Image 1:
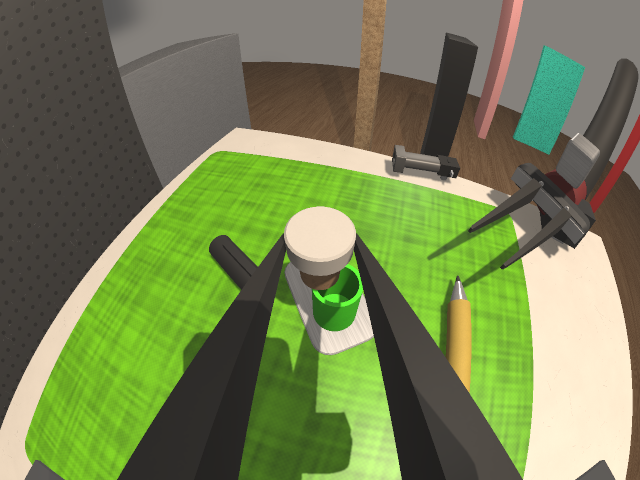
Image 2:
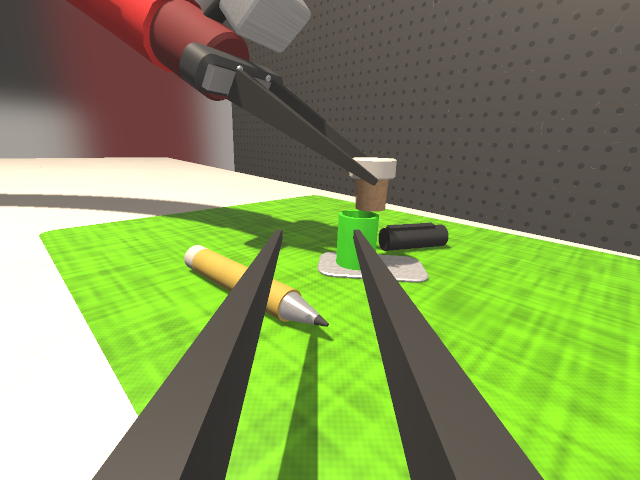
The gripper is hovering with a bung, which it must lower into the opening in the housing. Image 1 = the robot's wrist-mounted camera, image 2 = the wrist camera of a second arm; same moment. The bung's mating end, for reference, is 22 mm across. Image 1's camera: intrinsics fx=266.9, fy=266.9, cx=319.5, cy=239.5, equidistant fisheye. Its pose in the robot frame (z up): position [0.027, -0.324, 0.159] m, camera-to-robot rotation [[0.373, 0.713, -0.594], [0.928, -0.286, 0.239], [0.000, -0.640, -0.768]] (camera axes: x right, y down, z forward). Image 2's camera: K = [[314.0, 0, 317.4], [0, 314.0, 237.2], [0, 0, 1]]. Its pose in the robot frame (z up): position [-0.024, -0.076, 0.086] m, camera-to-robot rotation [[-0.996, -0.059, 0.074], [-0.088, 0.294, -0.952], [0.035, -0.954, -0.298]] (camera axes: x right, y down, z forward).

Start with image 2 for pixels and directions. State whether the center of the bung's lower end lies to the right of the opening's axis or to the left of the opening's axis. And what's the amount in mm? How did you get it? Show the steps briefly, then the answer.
Tip at (370, 208), opening at (358, 214)
Gap along the axis ≈ 3.0 mm
Pushed straight in, it lands at (369, 212)
Its miss has a component of 10.7 px right
Scale that way ≈ 1.45 px/mm
Offset = 10.7 / 1.45 = 7.4 mm
Answer: right, 7.4 mm

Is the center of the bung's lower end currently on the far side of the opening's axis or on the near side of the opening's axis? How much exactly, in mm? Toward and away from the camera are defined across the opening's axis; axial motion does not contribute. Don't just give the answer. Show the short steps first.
Image 2: tip at (370, 208), opening at (358, 214)
Image 1: tip at (319, 272), opening at (337, 283)
Let g be the gap along the axis, d the offset away from image 2's camera, and s the offset to the right in image 2
s ≈ 7.4 mm
In image 2 it looks 4.5 mm out along the axis: 0.98 g + 0.22 d = 4.5
In image 1 it looks -9.8 mm across the axis (right is positive): -0.9 d - 0.43 s = -9.8
Solving: g = 2.9 mm, d = 7.4 mm
Answer: far side, 7.4 mm
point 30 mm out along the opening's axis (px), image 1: (341, 248)
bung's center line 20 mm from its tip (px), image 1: (319, 250)
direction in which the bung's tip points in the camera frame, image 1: [0.00, 0.62, 0.78]
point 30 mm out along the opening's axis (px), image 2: (362, 169)
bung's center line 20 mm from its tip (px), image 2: (371, 179)
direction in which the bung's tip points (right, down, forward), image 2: [-0.01, 0.96, 0.29]
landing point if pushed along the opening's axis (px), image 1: (319, 275)
